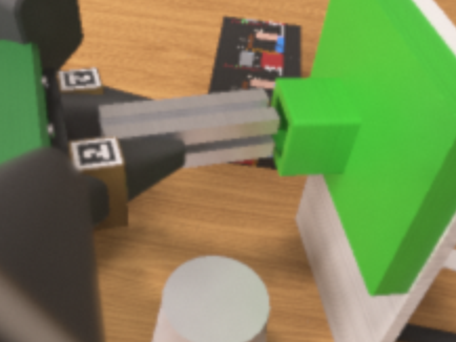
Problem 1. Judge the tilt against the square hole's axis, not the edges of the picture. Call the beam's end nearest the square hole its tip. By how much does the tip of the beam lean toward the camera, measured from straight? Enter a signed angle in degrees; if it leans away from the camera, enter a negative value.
-6.2°

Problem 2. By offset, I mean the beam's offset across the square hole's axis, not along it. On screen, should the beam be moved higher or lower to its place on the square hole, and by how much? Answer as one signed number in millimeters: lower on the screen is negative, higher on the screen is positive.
-2.5 mm

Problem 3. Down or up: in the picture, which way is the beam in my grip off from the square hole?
up

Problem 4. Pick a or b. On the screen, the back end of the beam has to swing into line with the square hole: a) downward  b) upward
b
